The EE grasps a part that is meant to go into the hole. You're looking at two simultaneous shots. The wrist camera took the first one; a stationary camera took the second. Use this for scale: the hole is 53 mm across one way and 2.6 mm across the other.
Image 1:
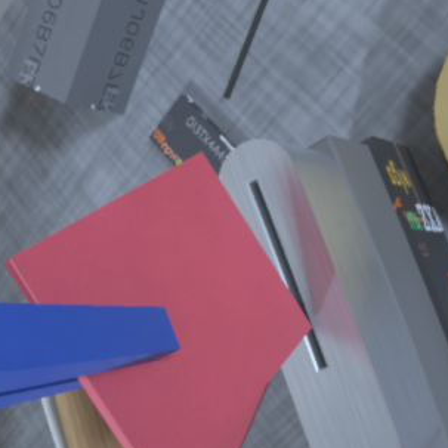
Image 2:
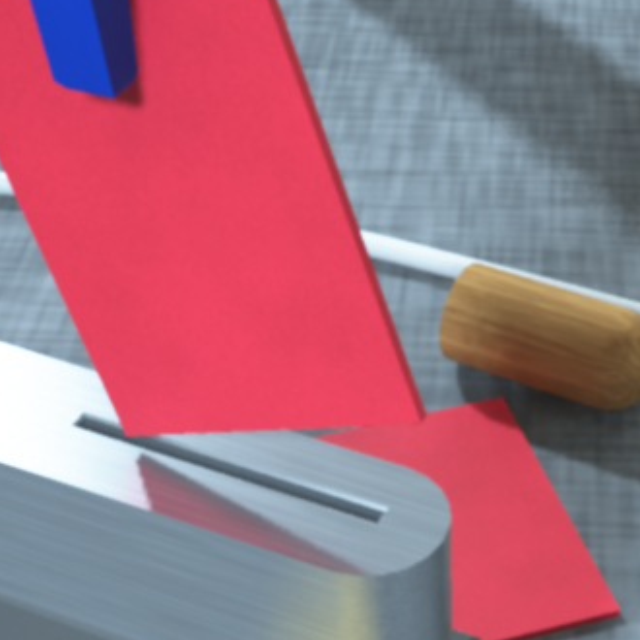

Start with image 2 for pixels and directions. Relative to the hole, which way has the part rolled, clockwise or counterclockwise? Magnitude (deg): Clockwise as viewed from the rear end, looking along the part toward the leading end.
counterclockwise, 2°
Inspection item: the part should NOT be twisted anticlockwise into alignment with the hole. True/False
True
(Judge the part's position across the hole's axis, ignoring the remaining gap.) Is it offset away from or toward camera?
Toward
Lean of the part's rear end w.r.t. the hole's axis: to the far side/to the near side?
far side
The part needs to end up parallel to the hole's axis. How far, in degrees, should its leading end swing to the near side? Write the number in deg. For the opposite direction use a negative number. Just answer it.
-14
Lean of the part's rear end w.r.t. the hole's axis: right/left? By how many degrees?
left, 15°
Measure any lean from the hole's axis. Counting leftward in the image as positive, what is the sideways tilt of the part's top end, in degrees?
15°
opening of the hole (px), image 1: [286, 272]
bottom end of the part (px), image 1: [255, 241]
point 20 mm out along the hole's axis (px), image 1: [248, 275]
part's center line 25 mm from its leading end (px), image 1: [213, 277]
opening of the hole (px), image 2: [225, 465]
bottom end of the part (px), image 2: [269, 427]
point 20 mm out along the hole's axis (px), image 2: [212, 362]
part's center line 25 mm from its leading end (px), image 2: [208, 278]
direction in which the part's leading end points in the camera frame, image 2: [0.29, 0.84, 0.46]
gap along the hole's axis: 10.9 mm
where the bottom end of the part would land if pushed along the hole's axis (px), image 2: [275, 482]
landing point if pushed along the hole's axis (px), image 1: [275, 241]
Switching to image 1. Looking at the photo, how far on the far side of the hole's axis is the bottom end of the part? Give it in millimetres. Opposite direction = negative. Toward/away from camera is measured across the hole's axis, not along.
+3.1
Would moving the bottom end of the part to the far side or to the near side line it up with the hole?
near side
